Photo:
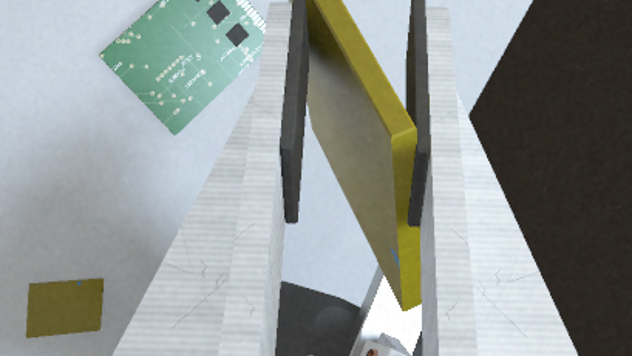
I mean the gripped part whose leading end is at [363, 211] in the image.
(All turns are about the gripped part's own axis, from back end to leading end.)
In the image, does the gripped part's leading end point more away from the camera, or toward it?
Away

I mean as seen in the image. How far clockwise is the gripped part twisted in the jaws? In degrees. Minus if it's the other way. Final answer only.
-25.1
